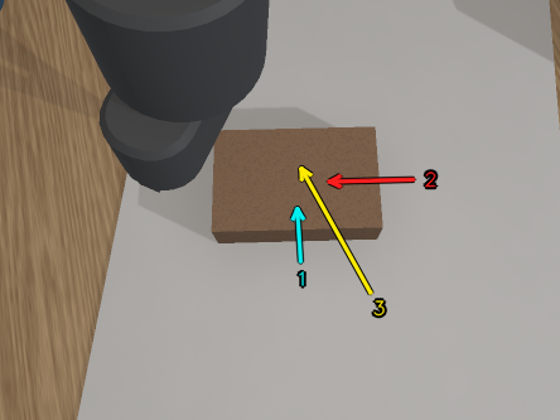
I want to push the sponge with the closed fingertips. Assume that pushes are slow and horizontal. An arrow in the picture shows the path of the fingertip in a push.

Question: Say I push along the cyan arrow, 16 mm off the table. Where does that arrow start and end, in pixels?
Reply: From [300, 261] to [297, 208]

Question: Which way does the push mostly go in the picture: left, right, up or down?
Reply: up

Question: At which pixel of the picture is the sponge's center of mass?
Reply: [296, 185]

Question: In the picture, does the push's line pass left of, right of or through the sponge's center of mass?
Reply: Through it

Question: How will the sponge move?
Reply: It slides along with almost no turn.
